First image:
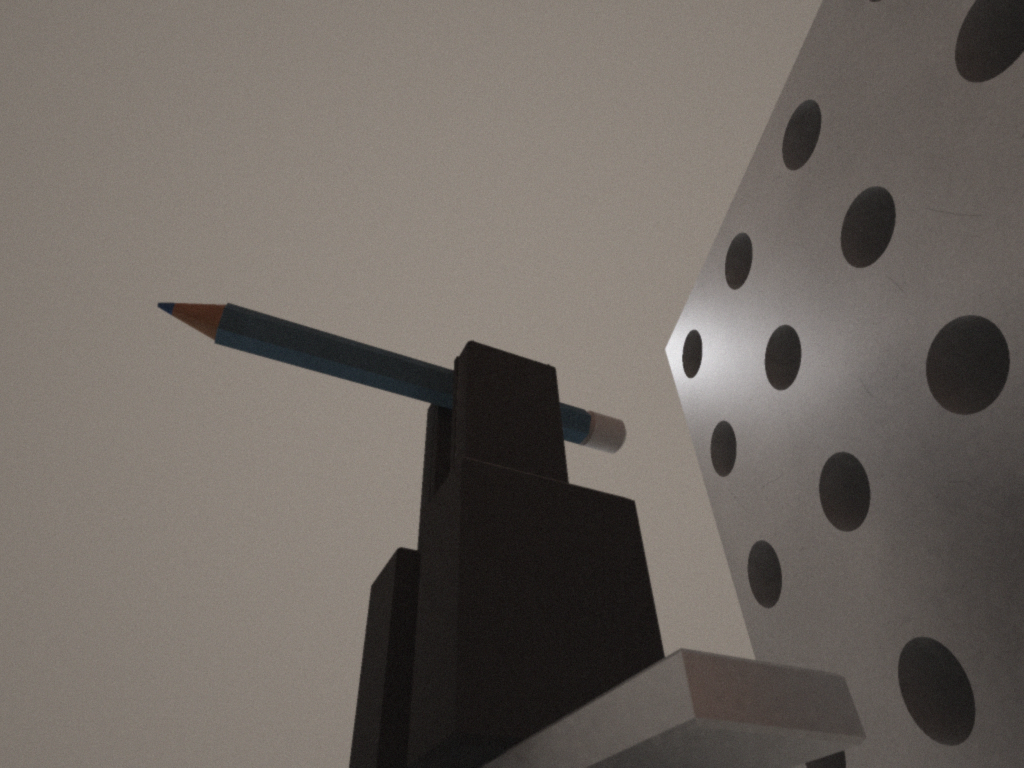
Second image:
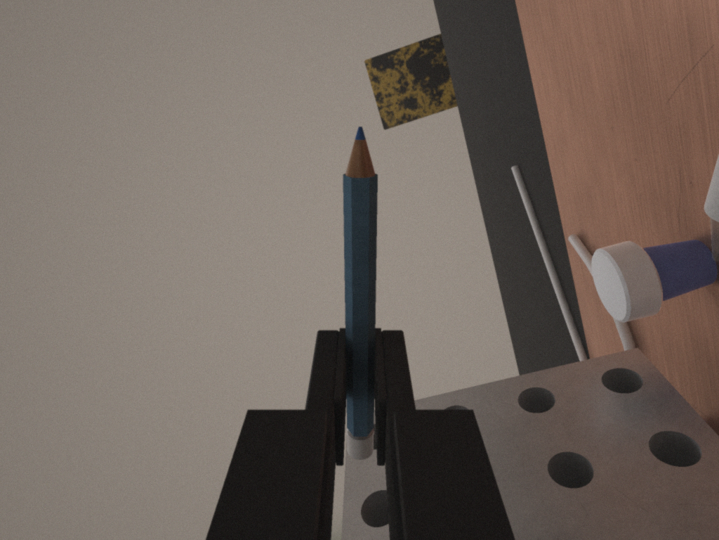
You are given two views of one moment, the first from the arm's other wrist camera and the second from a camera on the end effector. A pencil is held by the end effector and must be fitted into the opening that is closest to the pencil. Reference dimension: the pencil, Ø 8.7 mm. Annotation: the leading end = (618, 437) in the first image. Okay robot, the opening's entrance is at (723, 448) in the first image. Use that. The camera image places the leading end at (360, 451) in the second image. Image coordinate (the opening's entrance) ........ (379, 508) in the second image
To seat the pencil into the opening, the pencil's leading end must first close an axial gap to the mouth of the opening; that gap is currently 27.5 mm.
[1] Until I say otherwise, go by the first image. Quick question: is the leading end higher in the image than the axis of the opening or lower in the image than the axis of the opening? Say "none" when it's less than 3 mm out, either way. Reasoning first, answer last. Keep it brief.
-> Leading end at (618, 437), opening at (723, 448)
Gap along the axis ≈ 27.5 mm
Pushed straight in, it lands at (724, 442)
Its miss has a component of 6.0 px up in the image
Scale that way ≈ 4.0 px/mm
Offset = 6.0 / 4.0 = 1.5 mm
Final answer: none
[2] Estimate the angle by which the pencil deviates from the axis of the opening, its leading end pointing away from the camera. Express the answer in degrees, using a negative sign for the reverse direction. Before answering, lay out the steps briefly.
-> If it were straight, the pencil would be seen about 73° from end-on
It's seen about 60° from end-on
Its rear end leans 73 - 60 = 13° toward the camera, so its leading end points away from the camera
Final answer: 13
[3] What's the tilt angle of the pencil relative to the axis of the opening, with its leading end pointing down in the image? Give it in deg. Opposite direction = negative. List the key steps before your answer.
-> Leading end at (618, 437)
50 mm back along its center line: (425, 381)
If it were straight, that would be at (412, 427)
The difference has a component of 44.1 px up in the image
At about 4.42 px/mm, that's 44.1 / 4.42 = 10.0 mm
Its rear end leans asin(10.0 / 50) = 12° that way, so its leading end points down in the image
Final answer: 12
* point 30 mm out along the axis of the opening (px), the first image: (607, 443)
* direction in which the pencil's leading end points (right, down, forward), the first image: [0.90, 0.28, 0.34]
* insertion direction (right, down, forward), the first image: [0.99, 0.06, 0.14]
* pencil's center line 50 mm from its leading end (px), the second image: (360, 321)
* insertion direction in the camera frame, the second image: [0.30, 0.86, 0.40]
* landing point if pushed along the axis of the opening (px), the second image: (383, 505)
